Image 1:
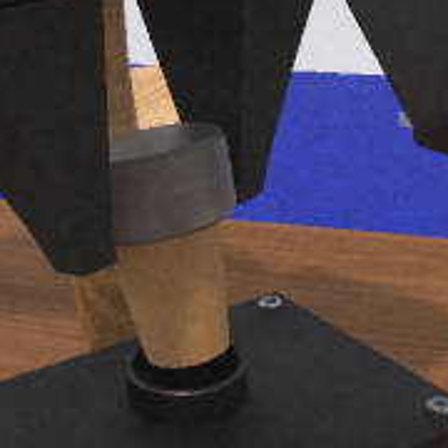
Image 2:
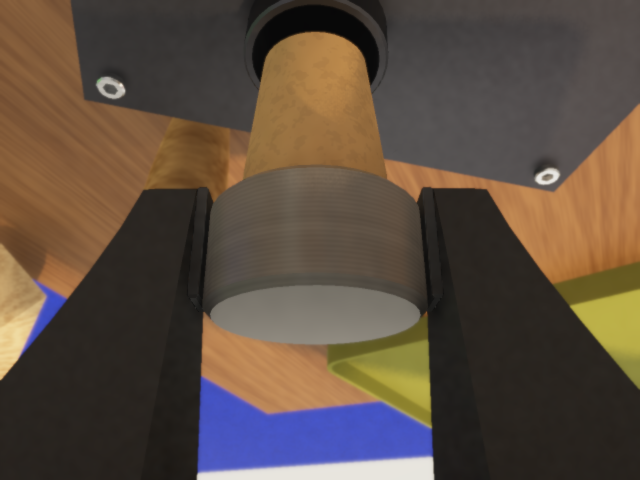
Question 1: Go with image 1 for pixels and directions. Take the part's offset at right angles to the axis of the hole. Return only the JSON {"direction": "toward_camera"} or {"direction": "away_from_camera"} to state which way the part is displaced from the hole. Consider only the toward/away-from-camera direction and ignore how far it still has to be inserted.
{"direction": "toward_camera"}
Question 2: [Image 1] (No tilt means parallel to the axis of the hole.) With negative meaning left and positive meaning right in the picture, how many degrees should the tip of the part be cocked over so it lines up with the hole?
-8°
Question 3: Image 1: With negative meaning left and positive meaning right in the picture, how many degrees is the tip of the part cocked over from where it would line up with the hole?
8°
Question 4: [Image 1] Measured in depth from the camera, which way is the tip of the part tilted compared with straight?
Toward the camera
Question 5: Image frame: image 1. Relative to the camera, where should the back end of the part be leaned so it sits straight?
Toward the camera
